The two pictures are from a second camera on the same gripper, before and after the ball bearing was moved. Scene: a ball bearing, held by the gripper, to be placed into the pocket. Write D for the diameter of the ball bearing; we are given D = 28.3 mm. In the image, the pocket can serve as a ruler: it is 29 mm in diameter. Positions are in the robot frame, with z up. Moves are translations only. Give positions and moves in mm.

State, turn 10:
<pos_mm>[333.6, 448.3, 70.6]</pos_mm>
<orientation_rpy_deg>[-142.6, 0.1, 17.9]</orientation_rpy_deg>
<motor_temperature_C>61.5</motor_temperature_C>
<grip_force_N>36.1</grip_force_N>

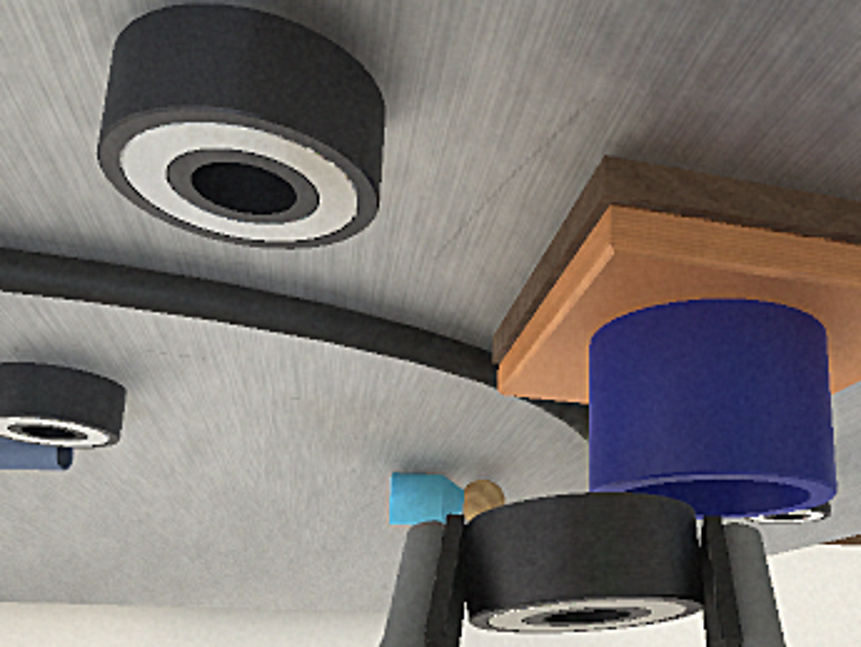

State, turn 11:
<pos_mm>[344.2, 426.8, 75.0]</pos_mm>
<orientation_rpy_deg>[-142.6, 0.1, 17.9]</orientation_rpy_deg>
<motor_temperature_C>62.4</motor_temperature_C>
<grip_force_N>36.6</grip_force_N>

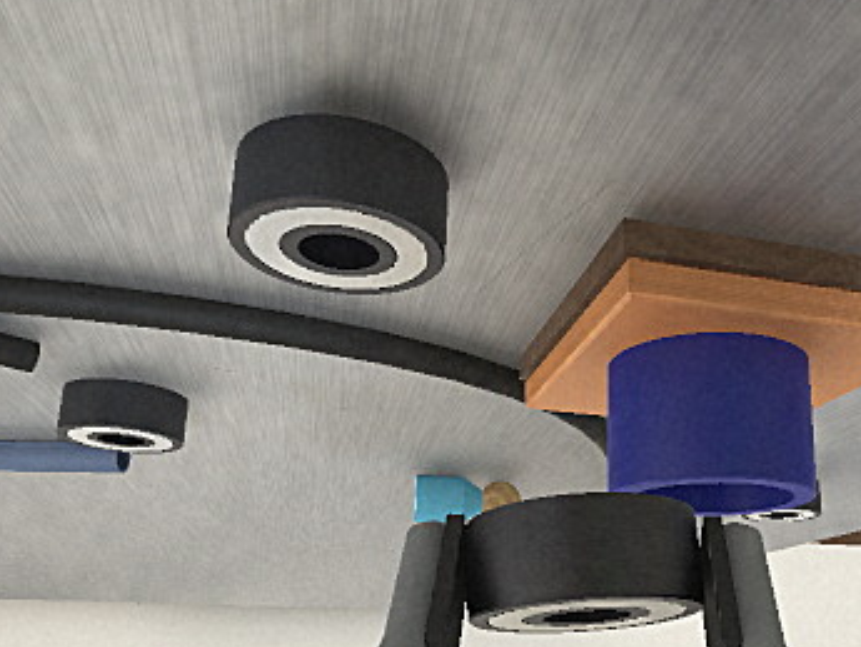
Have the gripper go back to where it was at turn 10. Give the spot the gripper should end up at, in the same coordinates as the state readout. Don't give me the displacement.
[333.6, 448.3, 70.6]

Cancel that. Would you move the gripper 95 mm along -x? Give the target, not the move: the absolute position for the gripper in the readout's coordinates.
[249.2, 426.8, 75.0]

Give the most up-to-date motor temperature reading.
62.4 C
